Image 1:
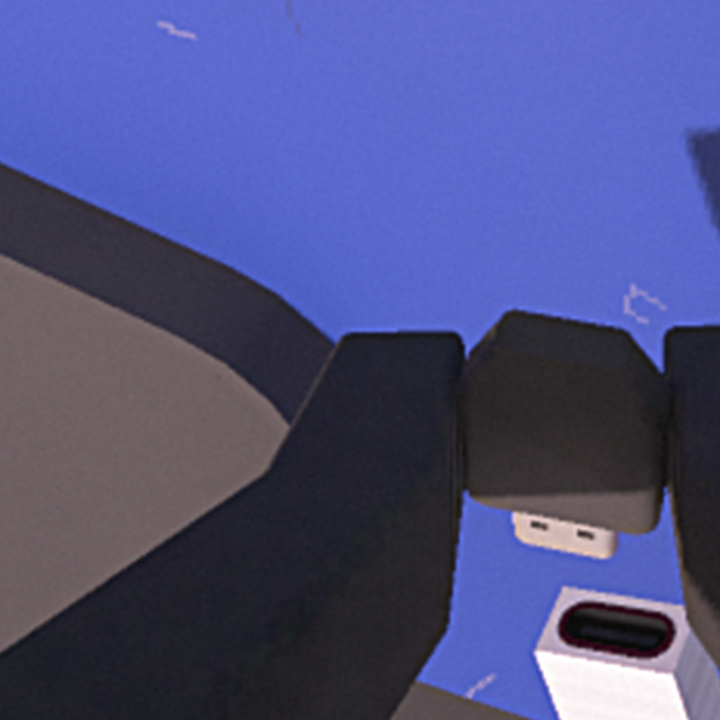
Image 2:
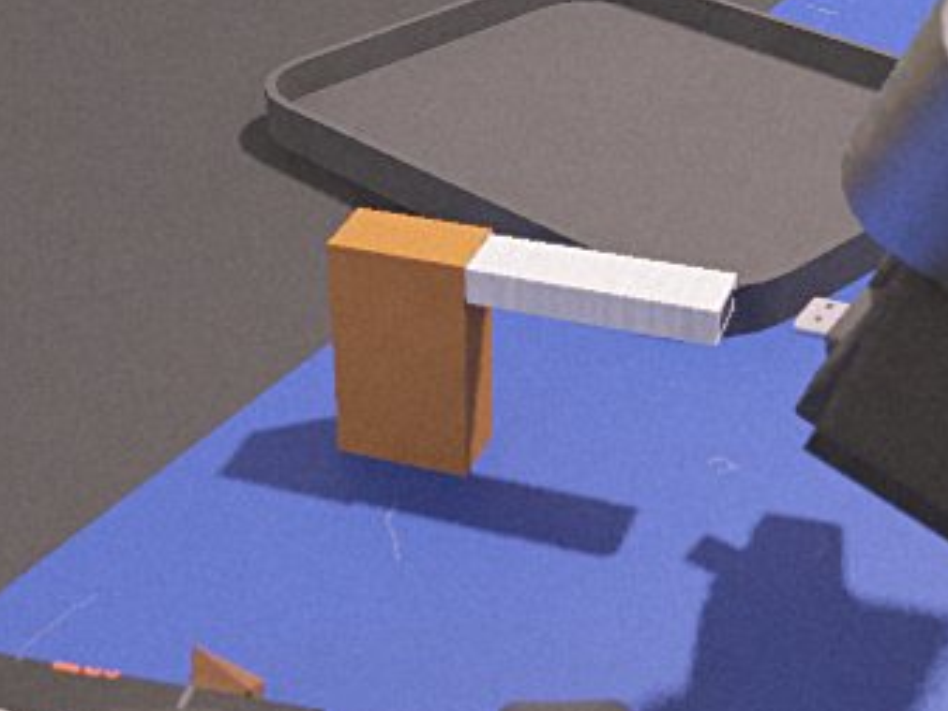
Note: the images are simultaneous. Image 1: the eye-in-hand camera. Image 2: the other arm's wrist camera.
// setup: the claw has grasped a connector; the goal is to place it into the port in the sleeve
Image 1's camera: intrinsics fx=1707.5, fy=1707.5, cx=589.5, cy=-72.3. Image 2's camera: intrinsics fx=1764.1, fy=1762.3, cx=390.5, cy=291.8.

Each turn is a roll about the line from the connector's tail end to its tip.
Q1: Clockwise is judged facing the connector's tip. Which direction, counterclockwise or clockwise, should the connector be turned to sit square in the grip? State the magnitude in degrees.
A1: Clockwise, 13°
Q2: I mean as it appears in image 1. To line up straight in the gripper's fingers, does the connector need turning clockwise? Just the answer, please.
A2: No
